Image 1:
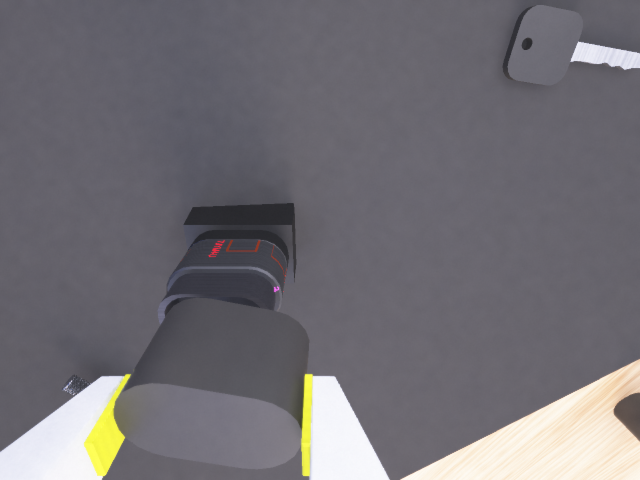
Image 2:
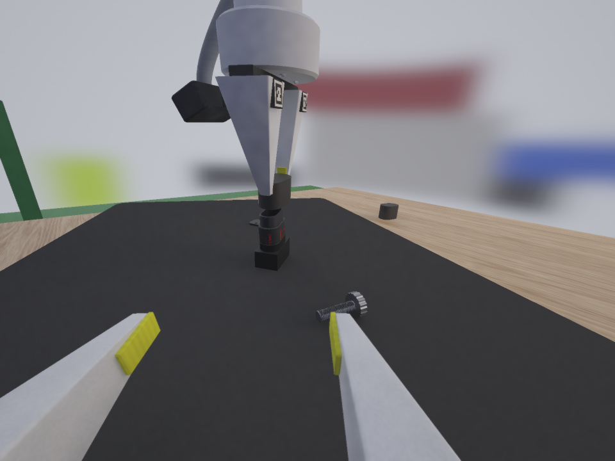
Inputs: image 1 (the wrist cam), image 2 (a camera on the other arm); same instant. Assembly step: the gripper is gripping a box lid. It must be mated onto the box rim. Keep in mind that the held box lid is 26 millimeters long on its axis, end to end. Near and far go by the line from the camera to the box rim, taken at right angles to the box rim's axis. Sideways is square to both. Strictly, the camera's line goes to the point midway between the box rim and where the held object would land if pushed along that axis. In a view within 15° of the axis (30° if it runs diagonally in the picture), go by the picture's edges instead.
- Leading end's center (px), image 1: [237, 338]
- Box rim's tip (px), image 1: [214, 319]
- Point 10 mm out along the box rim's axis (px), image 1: [204, 344]
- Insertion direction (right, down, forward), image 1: [0.00, -0.44, 0.90]
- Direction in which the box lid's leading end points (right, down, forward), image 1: [0.03, -0.49, 0.87]
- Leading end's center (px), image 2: [275, 203]
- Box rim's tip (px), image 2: [271, 211]
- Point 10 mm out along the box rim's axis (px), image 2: [271, 201]
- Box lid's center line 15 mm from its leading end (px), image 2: [275, 188]
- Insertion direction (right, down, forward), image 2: [-0.02, 0.90, 0.43]
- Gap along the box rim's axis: 6.4 mm
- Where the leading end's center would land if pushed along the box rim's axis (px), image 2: [275, 209]
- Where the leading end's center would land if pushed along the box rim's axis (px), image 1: [242, 322]

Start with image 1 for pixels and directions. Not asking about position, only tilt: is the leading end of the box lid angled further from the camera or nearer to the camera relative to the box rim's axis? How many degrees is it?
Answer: Nearer, 3.2°

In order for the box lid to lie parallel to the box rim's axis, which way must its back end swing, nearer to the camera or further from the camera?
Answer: Nearer

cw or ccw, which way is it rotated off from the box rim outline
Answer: cw

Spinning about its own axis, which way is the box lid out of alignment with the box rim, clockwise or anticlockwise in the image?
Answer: It's out clockwise.

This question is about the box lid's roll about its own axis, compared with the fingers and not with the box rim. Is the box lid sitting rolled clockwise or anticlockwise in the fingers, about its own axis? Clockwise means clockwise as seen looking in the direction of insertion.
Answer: Clockwise

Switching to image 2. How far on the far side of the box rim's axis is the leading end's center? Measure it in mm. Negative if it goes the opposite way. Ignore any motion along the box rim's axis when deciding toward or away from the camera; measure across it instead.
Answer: 6.6

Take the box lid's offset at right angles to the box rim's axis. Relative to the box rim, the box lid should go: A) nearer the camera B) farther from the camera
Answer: A
